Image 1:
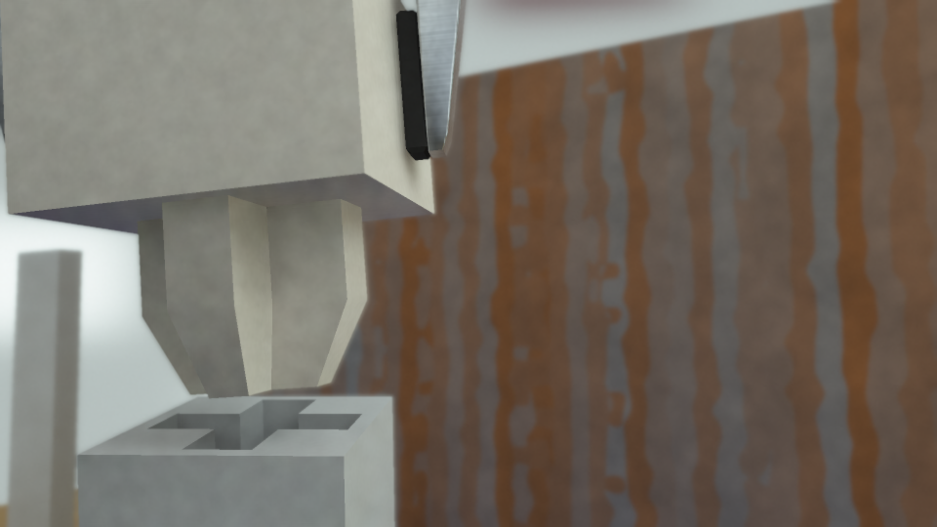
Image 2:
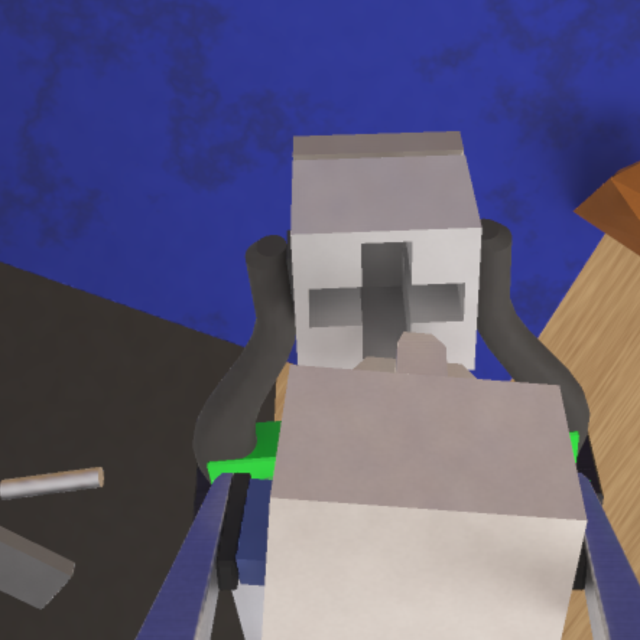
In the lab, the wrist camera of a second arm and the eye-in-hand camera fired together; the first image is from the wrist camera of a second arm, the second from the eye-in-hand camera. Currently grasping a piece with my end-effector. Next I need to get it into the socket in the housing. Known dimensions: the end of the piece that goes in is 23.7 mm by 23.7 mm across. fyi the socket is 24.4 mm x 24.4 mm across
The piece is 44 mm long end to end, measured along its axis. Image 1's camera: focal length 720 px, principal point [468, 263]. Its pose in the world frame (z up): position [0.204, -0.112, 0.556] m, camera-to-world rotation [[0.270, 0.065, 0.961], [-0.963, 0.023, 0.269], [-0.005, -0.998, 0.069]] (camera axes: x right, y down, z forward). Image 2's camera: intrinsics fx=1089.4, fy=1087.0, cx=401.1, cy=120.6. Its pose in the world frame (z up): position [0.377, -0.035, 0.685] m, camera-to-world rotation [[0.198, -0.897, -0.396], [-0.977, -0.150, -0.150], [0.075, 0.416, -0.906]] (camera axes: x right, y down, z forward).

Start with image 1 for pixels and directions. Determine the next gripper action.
Swing the piece's rear end 7° nearer to the camera, pivoting on its tip. Turn it 5° anticlockwise, as seen from its rear end. Shift the piece 0.009 m further from the camera. Then push it straight in.

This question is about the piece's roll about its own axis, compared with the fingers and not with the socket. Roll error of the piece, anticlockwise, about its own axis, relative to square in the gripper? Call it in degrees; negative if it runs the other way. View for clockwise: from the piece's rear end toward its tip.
-5

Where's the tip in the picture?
[261, 389]

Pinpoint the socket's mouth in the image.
[258, 421]

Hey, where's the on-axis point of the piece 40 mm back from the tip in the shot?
[241, 39]

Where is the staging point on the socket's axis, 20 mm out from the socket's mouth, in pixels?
[254, 259]

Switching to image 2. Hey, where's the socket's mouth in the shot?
[386, 305]

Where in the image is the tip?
[413, 371]

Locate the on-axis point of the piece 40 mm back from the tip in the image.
[416, 576]

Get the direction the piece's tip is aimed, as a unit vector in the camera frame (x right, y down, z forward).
[0.00, -0.42, 0.91]

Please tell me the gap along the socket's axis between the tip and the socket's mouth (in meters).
0.006 m

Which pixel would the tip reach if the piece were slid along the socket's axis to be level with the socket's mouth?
[410, 346]

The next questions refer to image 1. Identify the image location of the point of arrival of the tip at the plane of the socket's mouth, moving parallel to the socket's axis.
[262, 440]

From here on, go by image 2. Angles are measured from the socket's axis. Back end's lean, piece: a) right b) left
b

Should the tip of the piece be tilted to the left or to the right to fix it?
The tip should be tilted to the left.

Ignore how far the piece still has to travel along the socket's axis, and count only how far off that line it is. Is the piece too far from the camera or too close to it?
Too far from the camera, by 9 mm.

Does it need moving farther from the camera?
No.
